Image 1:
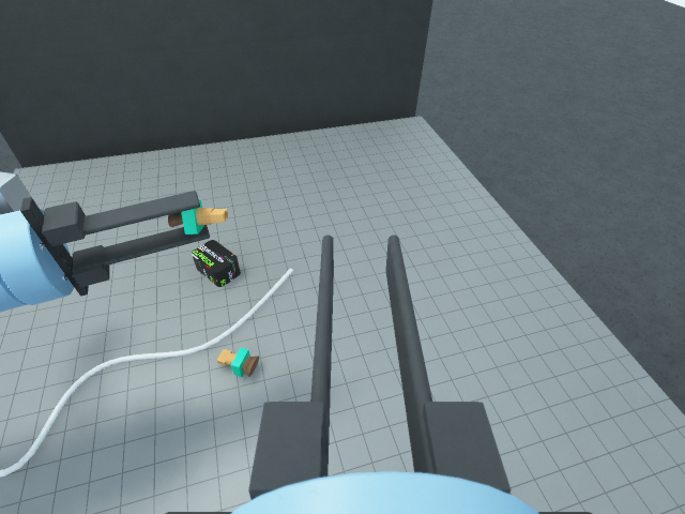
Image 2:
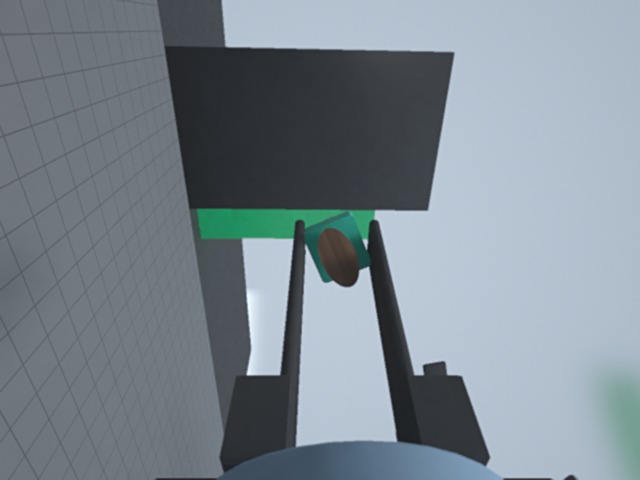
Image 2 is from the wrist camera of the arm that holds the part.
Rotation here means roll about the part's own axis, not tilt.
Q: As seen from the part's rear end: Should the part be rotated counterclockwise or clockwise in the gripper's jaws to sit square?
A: clockwise

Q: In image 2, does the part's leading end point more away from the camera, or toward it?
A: away

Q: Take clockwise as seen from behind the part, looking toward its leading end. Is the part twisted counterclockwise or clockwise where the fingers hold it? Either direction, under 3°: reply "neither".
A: counterclockwise
